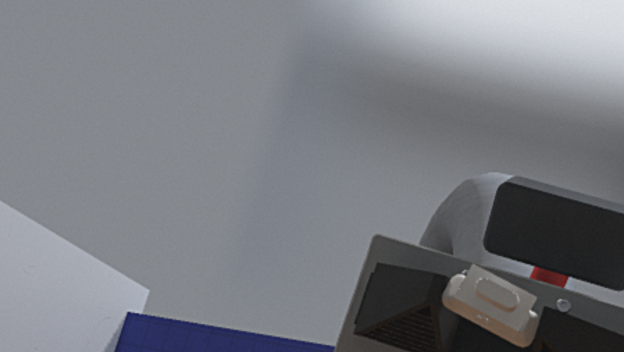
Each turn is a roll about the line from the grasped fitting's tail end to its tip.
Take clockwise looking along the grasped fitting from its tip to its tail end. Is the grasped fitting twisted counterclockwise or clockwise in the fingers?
clockwise
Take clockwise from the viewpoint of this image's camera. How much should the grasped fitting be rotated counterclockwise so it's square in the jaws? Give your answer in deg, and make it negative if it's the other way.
10
